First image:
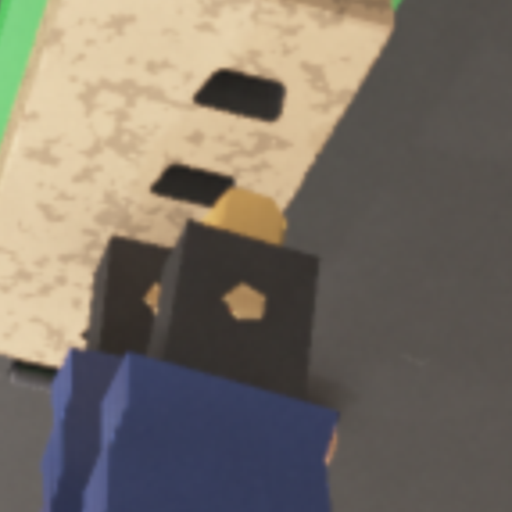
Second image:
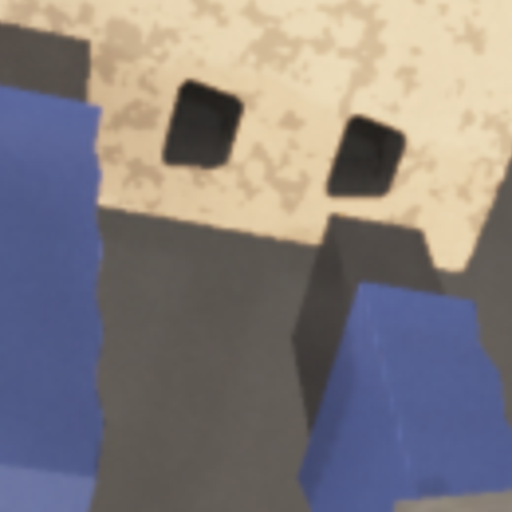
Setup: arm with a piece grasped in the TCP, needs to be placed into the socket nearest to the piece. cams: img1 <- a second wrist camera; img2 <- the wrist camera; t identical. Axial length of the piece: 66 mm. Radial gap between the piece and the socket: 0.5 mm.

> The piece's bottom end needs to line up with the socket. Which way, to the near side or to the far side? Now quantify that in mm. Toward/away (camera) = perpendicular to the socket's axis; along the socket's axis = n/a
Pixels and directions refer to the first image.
near side, 3 mm
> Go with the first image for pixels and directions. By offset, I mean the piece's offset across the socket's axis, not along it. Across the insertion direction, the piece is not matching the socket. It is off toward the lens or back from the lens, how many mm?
Back from the lens, 3 mm.
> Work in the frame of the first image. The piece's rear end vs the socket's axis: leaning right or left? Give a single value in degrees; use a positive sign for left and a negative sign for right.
4.7
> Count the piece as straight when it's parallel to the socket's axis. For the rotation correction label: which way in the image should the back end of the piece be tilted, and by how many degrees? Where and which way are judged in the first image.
Right, 4.7°
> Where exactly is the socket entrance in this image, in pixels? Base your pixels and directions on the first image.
[243, 94]
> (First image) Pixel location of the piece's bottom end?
[249, 202]
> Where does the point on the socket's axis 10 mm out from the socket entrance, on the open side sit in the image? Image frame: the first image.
[239, 171]
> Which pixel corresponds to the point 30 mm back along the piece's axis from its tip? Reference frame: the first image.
[209, 473]
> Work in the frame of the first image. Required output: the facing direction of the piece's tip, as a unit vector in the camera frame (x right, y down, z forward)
[0.15, -0.75, 0.64]
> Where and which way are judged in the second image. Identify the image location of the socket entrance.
[367, 161]
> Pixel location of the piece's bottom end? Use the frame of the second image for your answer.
[345, 241]
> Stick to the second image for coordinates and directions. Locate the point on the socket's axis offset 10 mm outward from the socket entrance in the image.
[380, 221]
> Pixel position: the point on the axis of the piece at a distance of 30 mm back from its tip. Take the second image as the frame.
[396, 444]
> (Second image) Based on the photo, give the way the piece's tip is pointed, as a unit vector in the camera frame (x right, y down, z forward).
[-0.13, -0.62, 0.77]
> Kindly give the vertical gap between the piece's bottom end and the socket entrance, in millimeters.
11 mm
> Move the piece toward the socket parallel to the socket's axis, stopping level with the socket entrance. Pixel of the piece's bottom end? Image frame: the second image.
[332, 172]
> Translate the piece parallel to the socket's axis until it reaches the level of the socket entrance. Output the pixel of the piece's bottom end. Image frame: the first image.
[252, 117]
